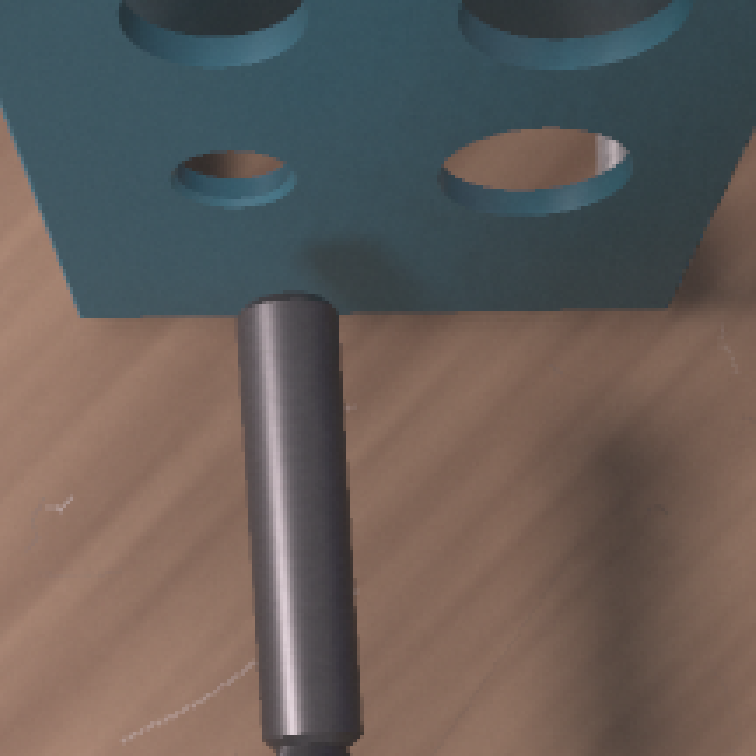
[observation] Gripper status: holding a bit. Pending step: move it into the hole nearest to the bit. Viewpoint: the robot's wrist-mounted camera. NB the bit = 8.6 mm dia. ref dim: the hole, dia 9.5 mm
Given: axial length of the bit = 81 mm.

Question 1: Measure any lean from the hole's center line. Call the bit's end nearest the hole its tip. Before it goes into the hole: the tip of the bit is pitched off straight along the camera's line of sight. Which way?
Toward the lens

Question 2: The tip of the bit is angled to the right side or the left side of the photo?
It is angled to the left side.

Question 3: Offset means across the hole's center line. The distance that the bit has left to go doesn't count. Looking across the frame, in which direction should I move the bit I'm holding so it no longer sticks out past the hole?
To the left.

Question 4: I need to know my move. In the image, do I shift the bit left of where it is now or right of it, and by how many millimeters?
Left of it, 4 mm
